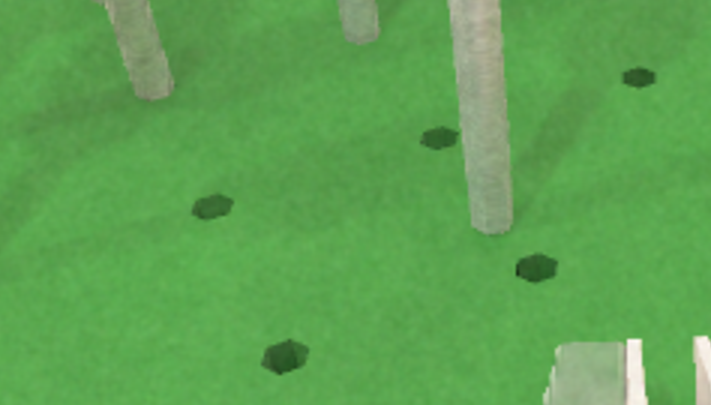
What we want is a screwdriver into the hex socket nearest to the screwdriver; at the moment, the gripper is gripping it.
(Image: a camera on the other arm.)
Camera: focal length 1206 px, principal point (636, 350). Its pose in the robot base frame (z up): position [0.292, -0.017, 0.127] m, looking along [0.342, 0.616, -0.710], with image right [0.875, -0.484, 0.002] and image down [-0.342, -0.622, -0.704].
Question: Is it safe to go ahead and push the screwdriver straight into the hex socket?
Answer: Not yet. Turn the screwdriver 8° counterclockwise, as seen from its rear end. Move the screwdriver 6 mm right and 10 mm towards the camera. Then push it straight in.
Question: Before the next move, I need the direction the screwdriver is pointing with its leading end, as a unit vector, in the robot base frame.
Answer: [-0.02, 0.00, -1.00]
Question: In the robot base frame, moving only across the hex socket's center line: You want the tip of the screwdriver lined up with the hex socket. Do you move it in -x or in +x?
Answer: +x
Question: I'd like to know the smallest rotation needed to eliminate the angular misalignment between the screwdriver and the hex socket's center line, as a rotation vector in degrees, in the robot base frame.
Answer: [0, -1, 0]
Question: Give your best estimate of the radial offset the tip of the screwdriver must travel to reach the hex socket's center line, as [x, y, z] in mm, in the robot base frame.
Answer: [1.6, -11.9, 0.0]
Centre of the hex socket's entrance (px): (536, 268)
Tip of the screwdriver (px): (492, 223)
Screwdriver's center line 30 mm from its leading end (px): (478, 48)
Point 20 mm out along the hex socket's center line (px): (528, 156)
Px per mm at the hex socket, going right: 6.8
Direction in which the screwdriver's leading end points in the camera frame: [-0.02, 0.71, 0.70]
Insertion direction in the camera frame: [0.00, 0.70, 0.71]
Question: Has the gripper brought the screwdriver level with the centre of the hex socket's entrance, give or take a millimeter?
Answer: Yes
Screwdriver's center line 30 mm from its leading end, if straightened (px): (474, 49)
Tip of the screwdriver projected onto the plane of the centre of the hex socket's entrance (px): (493, 226)
